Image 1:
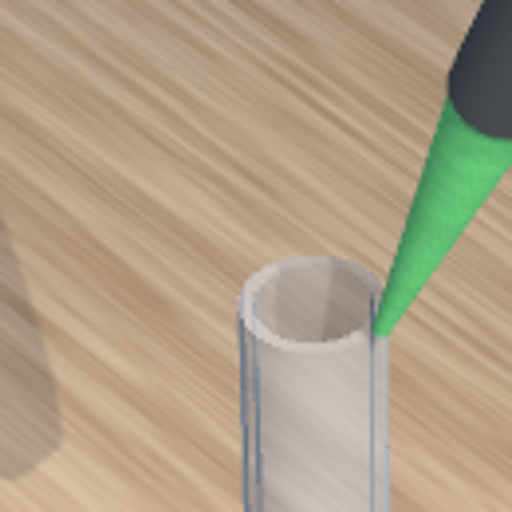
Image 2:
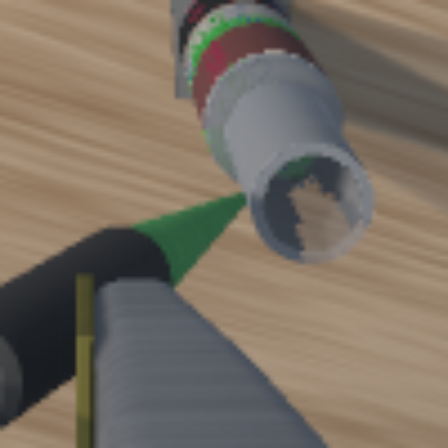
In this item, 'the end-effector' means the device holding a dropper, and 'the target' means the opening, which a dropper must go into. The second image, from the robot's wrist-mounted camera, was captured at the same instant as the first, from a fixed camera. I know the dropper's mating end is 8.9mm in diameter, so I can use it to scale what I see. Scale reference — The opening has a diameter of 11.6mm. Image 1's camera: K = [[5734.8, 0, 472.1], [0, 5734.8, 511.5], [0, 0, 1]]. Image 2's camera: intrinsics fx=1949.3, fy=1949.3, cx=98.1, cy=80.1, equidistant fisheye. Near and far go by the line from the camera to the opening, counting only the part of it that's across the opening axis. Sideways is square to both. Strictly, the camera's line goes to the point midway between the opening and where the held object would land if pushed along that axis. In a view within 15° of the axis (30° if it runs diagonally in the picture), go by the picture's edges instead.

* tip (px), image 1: (381, 329)
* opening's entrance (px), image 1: (313, 303)
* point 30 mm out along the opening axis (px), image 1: (309, 54)
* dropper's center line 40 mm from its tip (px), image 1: (505, 83)
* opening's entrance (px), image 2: (312, 203)
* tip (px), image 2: (239, 200)
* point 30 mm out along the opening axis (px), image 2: (347, 276)
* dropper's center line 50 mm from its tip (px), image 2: (77, 305)
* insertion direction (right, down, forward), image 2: [-0.01, -0.18, 0.98]
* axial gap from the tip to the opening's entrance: 1.6 mm
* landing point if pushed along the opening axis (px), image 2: (238, 196)
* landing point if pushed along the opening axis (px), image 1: (381, 342)
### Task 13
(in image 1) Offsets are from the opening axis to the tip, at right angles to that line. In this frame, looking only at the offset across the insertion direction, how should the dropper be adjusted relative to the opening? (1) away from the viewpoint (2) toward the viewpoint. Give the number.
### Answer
1
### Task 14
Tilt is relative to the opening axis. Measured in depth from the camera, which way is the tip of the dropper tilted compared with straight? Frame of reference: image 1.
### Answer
Away from the camera
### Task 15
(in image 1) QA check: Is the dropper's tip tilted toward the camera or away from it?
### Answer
The tip is tilted 15° away from the camera.
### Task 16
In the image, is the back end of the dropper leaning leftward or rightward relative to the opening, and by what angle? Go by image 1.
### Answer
Rightward, 16°
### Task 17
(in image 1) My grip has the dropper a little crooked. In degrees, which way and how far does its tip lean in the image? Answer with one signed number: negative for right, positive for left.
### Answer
16°
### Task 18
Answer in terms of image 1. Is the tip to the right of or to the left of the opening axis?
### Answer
right
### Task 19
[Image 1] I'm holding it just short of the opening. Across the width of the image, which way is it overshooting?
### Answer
To the right.
